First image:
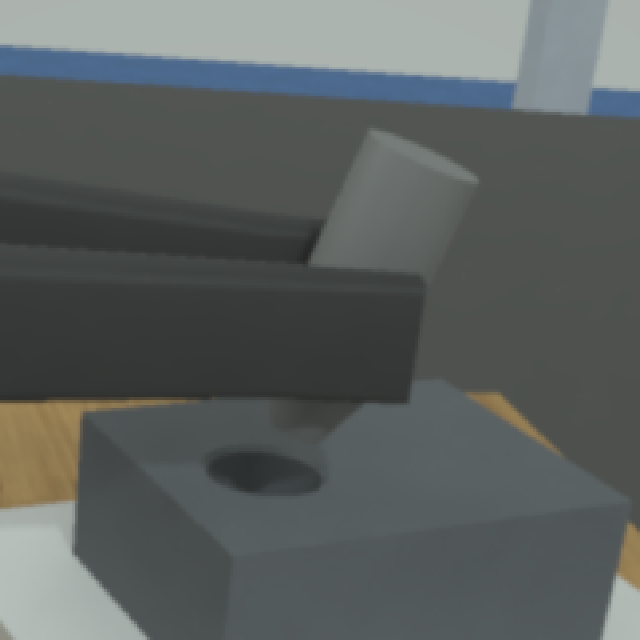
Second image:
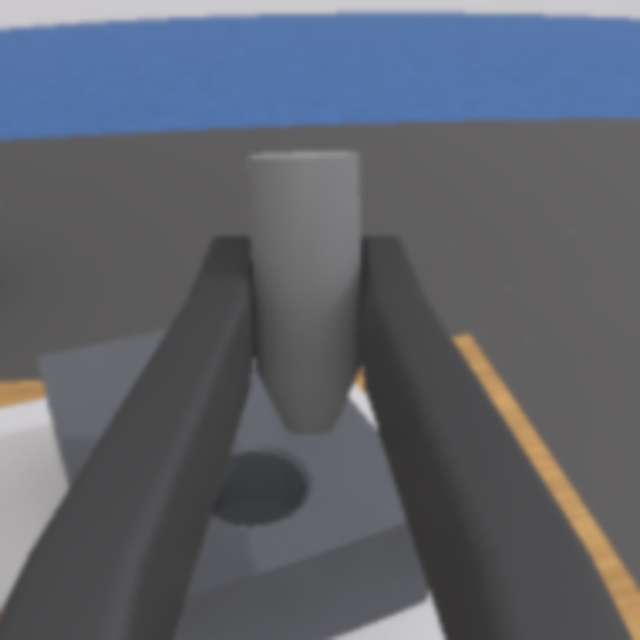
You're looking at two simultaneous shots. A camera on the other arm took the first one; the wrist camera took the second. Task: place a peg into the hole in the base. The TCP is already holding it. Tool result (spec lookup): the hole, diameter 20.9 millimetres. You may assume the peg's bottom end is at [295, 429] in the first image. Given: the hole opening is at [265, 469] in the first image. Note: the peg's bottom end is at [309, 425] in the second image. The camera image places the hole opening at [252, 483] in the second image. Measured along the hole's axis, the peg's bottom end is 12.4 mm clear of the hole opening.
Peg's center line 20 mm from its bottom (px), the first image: [344, 324]
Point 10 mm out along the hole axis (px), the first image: [271, 417]
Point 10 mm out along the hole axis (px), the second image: [249, 445]
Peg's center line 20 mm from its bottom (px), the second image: [307, 322]
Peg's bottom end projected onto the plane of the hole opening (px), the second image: [309, 472]
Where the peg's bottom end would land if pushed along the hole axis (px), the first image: [286, 496]
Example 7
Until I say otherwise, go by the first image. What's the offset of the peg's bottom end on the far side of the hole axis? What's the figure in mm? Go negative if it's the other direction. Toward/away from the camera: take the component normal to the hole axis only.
-11
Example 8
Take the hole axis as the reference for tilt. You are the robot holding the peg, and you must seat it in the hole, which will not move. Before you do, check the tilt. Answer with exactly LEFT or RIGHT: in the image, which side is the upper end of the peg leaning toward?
RIGHT
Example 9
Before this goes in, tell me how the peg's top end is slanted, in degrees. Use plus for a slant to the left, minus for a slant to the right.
-17.3°
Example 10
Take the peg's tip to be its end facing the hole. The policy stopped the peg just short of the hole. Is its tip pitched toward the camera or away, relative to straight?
Its tip is pitched toward the camera.
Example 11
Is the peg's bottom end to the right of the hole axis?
Yes
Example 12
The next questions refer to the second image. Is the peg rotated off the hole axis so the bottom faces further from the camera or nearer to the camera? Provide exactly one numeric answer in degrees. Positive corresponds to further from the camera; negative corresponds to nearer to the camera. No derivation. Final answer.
-17.6
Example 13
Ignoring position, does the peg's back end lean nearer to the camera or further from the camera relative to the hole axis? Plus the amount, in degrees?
17.6° further
